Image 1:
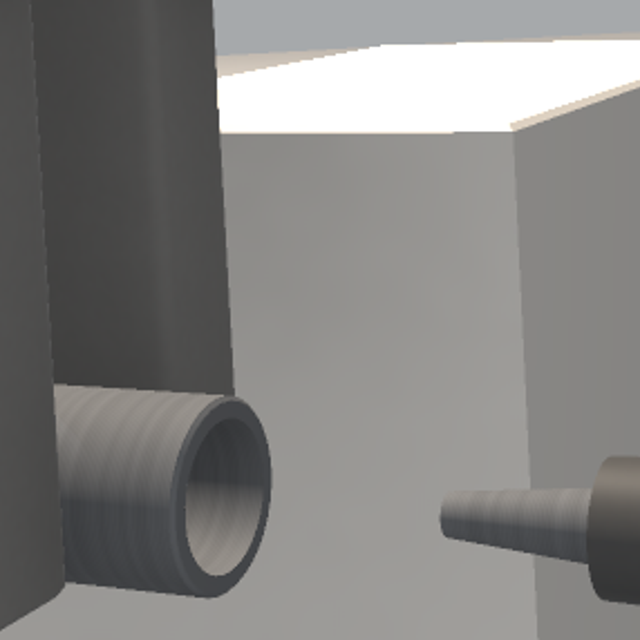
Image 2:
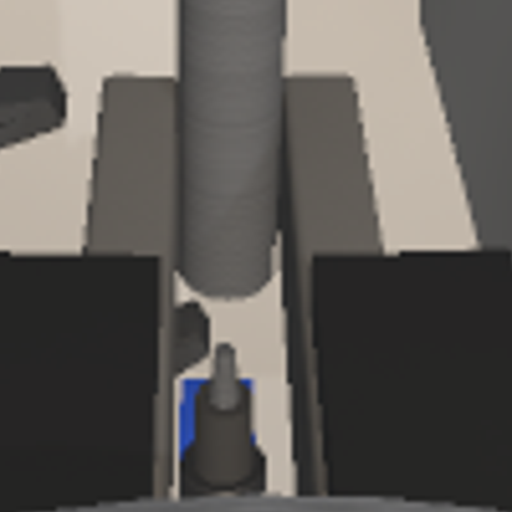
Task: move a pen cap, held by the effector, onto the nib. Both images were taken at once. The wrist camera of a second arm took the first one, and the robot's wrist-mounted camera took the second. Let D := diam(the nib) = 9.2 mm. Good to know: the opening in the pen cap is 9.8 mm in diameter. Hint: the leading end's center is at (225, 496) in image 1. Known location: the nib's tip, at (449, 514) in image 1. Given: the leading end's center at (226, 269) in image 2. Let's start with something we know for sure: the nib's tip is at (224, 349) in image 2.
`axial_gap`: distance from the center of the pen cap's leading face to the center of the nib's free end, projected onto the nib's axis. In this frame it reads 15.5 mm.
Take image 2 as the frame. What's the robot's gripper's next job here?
It's lined up and straight, so guide it straight on.
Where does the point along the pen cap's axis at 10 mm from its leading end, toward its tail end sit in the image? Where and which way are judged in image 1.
(93, 484)
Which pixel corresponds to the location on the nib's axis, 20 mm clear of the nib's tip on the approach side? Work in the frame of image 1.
(165, 491)
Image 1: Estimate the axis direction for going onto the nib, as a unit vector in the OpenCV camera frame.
[0.92, -0.03, -0.38]
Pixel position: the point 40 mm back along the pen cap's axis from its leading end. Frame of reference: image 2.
(232, 15)
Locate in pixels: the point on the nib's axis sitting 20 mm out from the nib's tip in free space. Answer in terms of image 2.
(226, 244)
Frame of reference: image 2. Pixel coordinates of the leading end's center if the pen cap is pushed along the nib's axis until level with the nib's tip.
(224, 349)
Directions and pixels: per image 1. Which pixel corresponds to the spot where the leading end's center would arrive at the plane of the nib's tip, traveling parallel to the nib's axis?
(449, 514)
